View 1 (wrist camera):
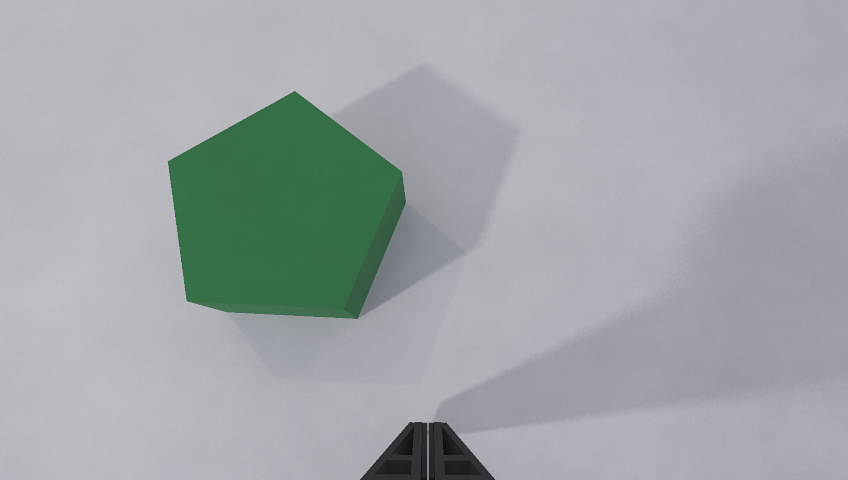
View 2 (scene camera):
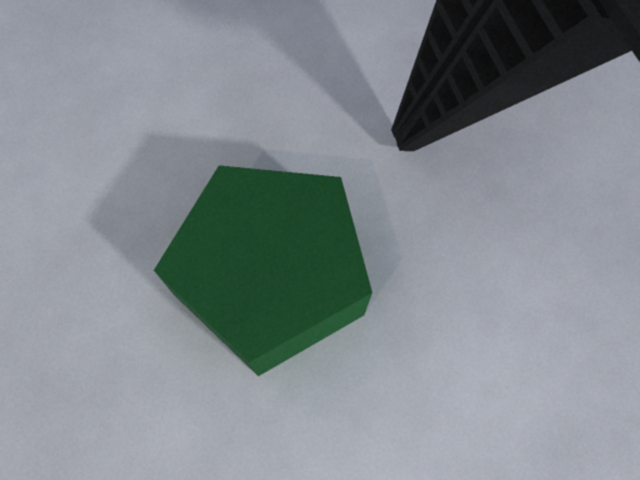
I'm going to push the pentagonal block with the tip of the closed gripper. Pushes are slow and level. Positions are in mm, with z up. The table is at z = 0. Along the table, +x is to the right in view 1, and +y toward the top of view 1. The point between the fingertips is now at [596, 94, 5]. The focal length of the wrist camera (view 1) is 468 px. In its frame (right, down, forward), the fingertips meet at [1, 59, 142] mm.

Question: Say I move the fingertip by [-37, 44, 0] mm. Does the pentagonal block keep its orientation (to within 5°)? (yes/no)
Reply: yes

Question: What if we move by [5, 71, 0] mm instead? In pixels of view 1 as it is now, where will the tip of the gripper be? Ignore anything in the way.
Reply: [442, 211]

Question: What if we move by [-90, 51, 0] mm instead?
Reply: [157, 270]
